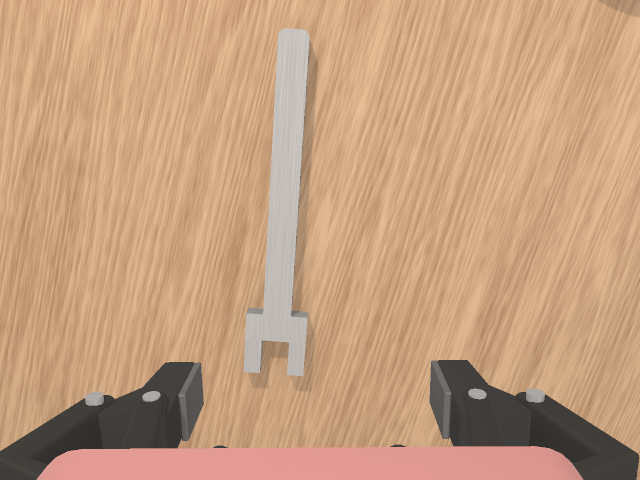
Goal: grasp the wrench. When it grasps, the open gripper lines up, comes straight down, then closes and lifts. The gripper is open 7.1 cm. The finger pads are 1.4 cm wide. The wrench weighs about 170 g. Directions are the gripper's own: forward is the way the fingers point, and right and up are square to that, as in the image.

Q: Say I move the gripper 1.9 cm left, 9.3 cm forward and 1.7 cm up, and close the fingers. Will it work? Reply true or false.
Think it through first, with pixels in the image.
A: Open fingertips: (204, 253) and (354, 251)
Their height above the table: 1.5 cm
Way in: clear.
Between the pads: nothing. They close 0.6 cm short of it.
Answer: false
